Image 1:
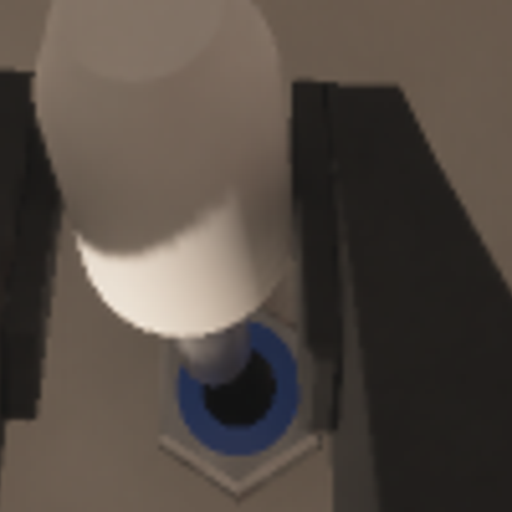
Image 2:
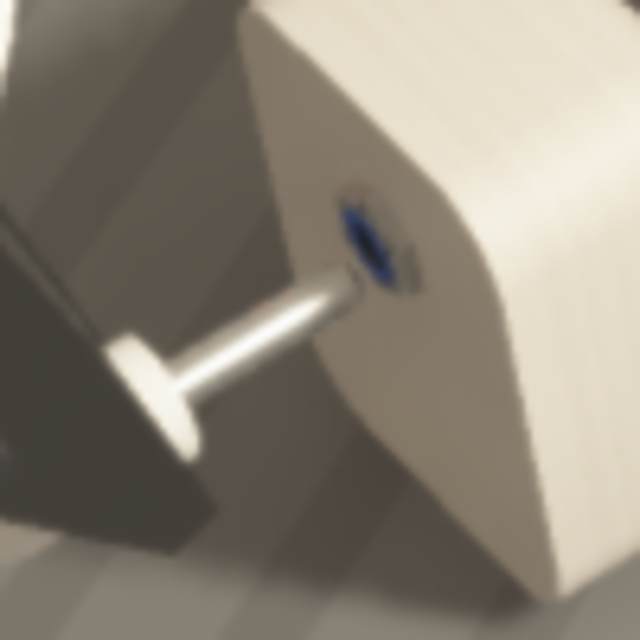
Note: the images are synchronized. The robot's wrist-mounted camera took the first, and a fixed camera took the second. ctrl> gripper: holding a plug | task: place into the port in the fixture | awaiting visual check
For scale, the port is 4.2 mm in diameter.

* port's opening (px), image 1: (238, 386)
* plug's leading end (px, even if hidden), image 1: (215, 349)
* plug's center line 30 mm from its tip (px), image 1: (163, 109)
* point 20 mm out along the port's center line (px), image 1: (208, 249)
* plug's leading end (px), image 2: (354, 279)
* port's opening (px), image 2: (368, 246)
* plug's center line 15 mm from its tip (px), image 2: (192, 376)
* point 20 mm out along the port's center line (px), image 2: (153, 375)
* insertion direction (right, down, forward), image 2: [0.81, -0.45, 0.37]
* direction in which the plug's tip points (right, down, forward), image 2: [0.82, -0.45, 0.36]
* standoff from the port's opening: 2.3 mm
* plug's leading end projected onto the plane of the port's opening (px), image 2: (378, 264)
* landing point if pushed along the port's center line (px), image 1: (219, 363)
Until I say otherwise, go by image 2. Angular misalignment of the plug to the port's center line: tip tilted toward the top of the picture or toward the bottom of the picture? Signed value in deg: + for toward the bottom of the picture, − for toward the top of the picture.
-0.1
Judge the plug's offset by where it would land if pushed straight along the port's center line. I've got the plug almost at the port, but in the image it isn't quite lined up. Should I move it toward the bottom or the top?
top
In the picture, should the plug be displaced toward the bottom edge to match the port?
No
